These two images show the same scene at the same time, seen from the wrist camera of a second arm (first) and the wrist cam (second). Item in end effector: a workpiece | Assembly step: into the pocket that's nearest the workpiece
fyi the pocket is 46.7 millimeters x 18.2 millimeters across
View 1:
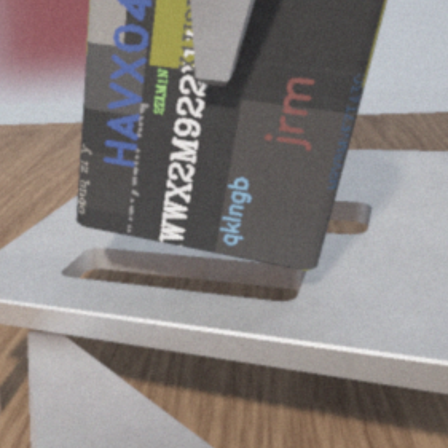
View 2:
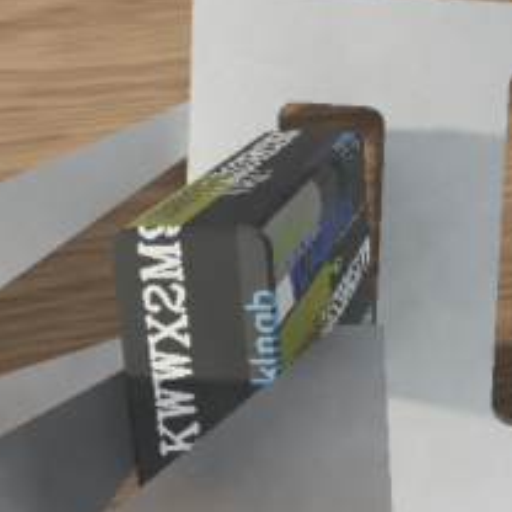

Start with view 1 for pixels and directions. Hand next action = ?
Tilt the workpiece's rear end 7 deg left and 8 deg farther from the camera, pivoting on its leading end. Twist it 5 deg clockwise, as seen from its rear end. Move the workpiece 3.2 mm left and 1.0 mm farther from the camera. Then slide it straight in.

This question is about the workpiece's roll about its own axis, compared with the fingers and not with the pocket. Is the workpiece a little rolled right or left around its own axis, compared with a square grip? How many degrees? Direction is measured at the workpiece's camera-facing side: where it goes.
0 deg
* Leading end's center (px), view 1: (195, 230)
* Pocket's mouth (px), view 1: (179, 271)
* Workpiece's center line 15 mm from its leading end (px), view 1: (207, 158)
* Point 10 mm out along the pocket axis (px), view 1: (179, 224)
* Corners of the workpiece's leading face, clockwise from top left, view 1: (99, 195), (317, 234), (312, 272), (76, 225)
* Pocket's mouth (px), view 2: (326, 238)
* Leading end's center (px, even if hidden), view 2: (320, 265)
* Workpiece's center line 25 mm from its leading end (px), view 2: (284, 316)
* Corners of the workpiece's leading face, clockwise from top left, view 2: (261, 133), (360, 133), (374, 388), (281, 390)
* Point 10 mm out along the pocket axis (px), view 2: (320, 245)
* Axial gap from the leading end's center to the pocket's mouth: 9.2 mm
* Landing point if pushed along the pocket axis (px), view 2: (325, 258)
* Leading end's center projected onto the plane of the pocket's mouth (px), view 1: (195, 273)
